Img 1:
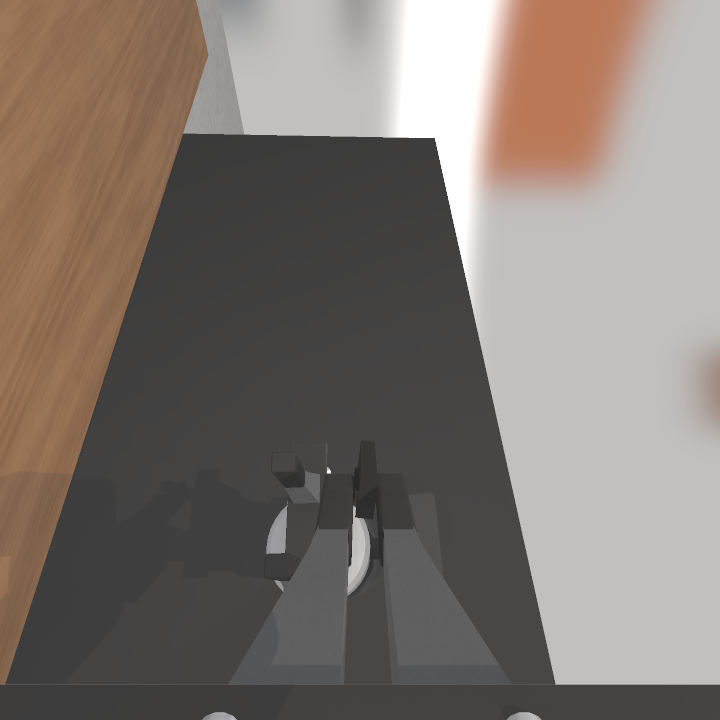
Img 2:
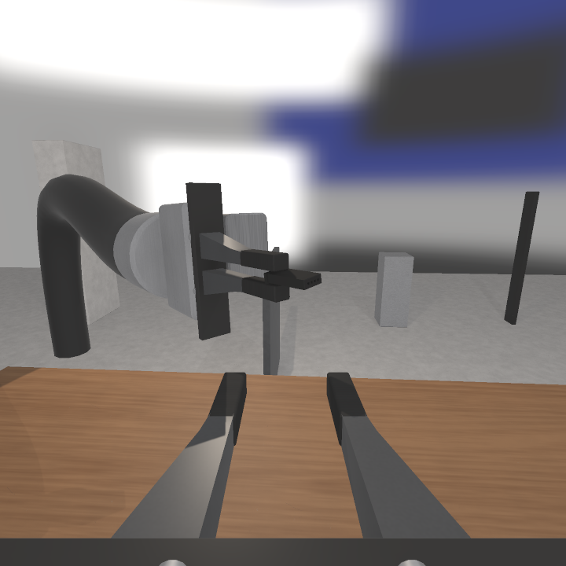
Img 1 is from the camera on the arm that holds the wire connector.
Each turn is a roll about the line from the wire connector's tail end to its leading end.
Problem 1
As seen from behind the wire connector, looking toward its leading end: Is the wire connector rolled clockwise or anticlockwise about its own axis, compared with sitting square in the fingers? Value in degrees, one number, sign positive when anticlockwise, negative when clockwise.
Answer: -7
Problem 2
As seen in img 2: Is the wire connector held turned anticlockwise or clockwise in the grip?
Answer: Anticlockwise
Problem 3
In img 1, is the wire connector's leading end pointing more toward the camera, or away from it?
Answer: Away
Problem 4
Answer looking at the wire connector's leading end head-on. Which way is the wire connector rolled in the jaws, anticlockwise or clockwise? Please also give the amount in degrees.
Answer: Anticlockwise, 7 degrees
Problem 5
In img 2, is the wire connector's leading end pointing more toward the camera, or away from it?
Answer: Toward
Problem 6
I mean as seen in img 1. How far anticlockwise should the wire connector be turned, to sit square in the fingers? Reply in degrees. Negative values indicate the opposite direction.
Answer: 7
